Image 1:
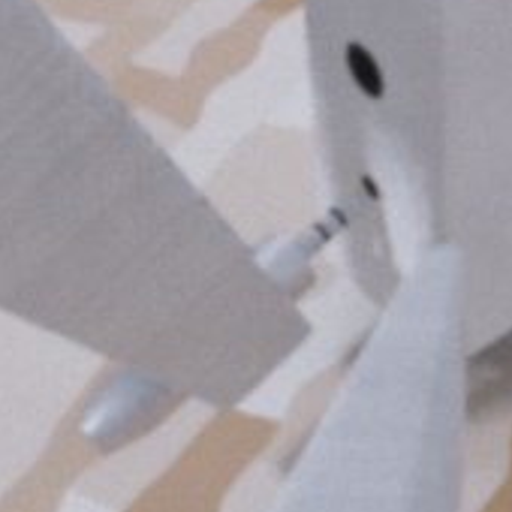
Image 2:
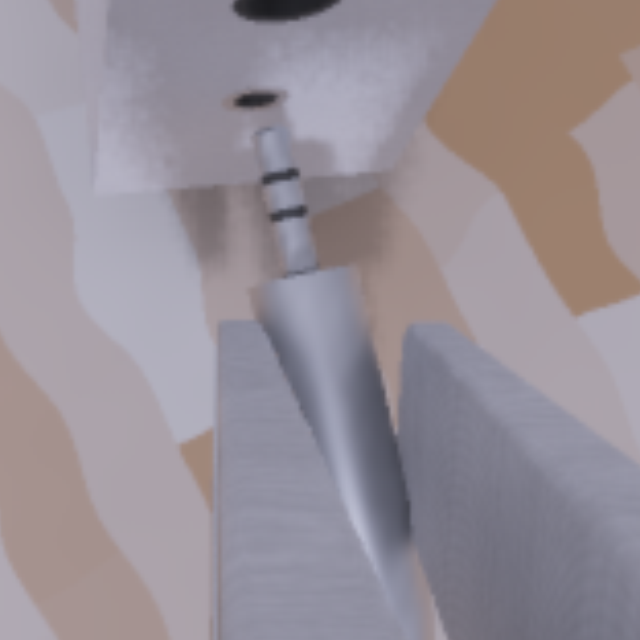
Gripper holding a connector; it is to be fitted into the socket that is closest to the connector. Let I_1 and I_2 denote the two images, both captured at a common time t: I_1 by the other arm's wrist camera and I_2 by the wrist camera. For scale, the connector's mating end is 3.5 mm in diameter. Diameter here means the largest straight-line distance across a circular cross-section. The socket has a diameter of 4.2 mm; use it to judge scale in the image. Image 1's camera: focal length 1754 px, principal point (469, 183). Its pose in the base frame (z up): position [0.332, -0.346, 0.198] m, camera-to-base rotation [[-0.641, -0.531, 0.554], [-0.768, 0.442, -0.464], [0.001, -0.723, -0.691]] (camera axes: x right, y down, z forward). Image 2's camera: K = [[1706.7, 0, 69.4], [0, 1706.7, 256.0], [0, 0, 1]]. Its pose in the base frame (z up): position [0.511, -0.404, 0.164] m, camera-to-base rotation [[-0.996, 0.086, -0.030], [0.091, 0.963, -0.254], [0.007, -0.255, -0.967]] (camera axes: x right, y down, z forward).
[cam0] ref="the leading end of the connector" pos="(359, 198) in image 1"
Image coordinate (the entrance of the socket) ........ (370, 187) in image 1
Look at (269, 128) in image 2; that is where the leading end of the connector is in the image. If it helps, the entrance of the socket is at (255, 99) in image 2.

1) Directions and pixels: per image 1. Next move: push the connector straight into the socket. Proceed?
No. Tilt the connector's tail end 12 degrees toward the top of the picture and 3 degrees toward the viewer, pivoting on its tip. Move the connector 0.7 mm toward the top of the picture and 0.7 mm away from the viewer. Then push it straight in.
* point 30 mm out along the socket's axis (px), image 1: (204, 280)
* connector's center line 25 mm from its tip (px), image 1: (237, 307)
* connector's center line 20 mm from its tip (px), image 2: (316, 340)
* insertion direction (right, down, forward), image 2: [-0.09, -0.96, 0.25]
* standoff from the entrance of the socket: 2.9 mm
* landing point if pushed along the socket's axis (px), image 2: (265, 98)
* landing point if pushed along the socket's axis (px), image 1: (374, 190)
